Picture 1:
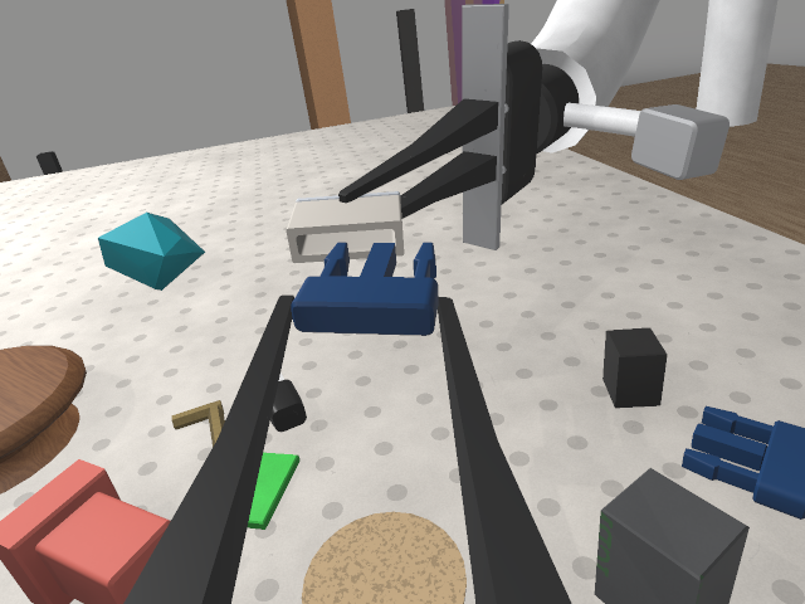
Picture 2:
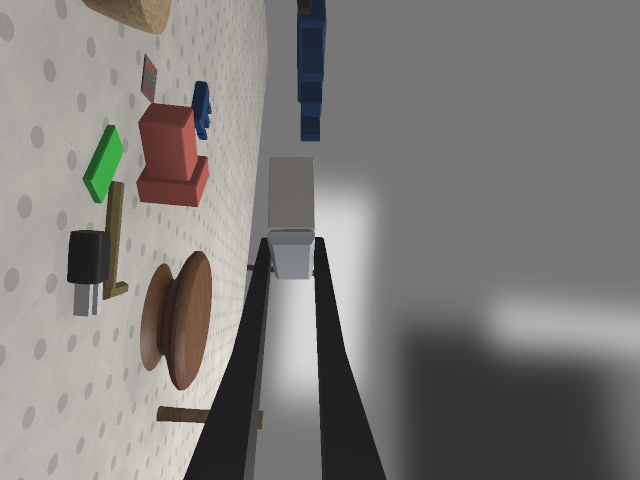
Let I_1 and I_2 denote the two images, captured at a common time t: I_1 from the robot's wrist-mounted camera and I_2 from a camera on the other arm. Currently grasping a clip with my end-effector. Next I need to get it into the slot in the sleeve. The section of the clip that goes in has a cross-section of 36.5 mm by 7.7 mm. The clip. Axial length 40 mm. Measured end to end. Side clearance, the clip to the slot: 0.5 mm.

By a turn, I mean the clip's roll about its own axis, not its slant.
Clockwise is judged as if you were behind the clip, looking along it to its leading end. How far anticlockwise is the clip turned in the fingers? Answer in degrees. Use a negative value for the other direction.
6.2
